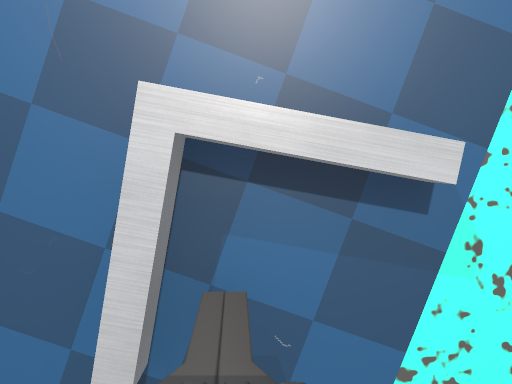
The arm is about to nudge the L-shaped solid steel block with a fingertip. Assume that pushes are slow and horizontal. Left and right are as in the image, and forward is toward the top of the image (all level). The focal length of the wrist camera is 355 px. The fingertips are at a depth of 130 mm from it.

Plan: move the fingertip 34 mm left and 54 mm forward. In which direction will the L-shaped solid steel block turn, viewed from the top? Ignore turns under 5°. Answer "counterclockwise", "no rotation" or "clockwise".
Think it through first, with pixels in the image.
The push goes from (225, 310) to (129, 162).
In the image, it goes mostly up.
The center of mass is at (224, 190).
The push's line passes left of the center of mass.
Pushing up, left of the center of mass, turns it clockwise.
Answer: clockwise

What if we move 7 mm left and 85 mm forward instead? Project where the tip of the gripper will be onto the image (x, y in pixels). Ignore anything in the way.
(203, 73)

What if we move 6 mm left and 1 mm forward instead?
(207, 307)
